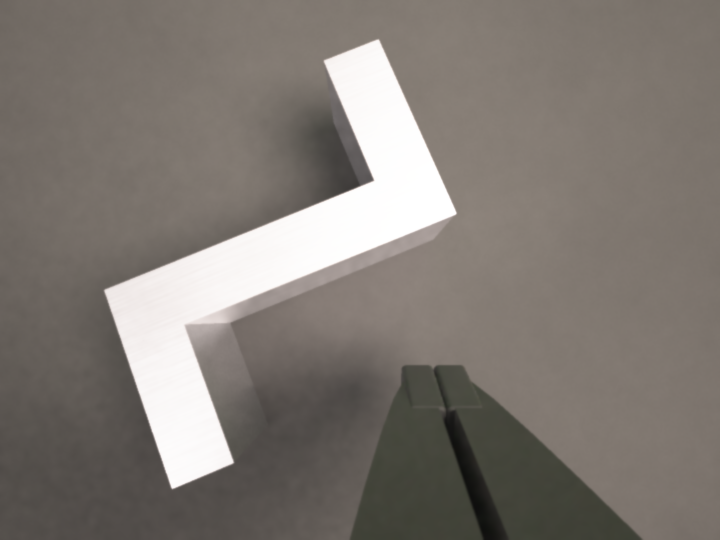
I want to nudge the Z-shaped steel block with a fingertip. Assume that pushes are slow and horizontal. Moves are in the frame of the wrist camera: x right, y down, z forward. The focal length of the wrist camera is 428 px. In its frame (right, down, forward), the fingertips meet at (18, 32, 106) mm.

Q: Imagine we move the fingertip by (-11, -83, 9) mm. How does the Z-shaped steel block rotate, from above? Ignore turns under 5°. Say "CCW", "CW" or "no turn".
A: CCW

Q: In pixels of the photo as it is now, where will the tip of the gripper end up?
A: (385, 80)

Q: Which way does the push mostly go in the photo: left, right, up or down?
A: up

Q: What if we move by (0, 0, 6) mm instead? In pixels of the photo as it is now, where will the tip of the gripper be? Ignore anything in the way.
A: (427, 390)

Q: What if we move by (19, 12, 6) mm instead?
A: (501, 436)

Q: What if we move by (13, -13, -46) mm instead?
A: (582, 402)

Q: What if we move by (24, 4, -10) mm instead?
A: (547, 430)

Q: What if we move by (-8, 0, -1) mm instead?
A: (401, 399)
